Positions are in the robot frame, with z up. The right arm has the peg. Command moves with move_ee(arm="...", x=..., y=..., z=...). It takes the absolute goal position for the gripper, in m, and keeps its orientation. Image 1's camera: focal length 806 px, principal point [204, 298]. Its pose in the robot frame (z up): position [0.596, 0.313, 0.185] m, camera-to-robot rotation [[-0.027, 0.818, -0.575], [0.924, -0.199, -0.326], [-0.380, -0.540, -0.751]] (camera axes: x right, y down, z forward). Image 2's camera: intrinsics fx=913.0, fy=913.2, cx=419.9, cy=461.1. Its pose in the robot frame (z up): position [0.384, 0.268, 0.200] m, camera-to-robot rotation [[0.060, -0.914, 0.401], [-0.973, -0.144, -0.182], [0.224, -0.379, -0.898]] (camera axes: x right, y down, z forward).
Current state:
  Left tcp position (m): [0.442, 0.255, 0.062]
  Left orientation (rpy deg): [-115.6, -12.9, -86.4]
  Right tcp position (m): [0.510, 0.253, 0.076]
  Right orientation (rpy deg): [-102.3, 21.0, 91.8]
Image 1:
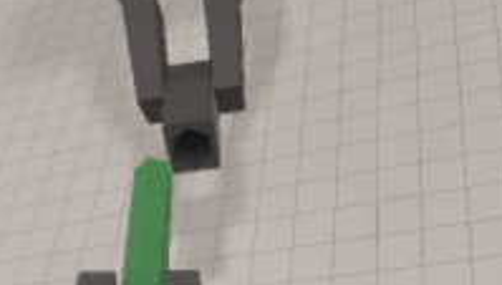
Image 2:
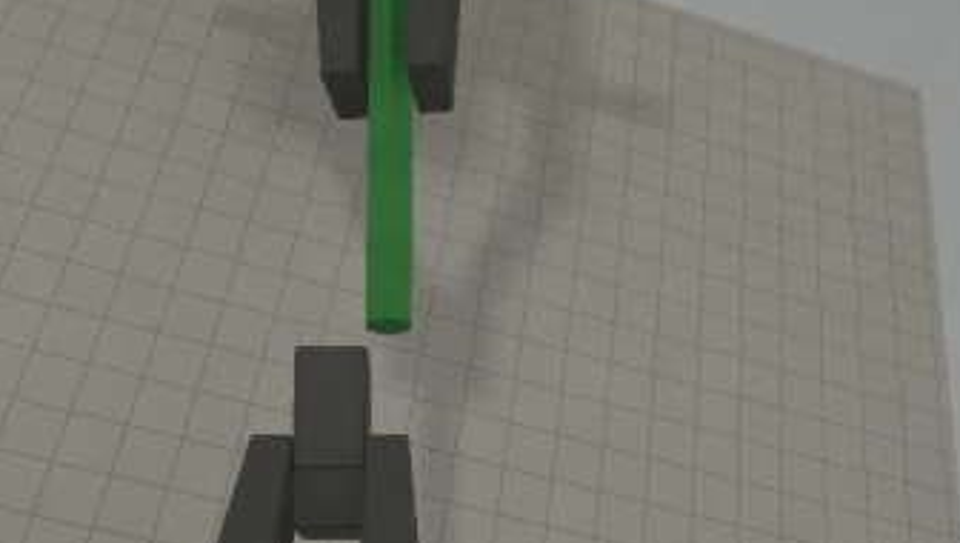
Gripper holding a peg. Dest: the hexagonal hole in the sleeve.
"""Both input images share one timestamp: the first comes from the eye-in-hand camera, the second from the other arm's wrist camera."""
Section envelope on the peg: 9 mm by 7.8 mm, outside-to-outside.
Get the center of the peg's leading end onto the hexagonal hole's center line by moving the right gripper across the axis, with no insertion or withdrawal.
move_ee(arm="right", x=0.509, y=0.262, z=0.075)

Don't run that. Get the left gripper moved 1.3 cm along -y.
move_ee(arm="left", x=0.442, y=0.242, z=0.062)
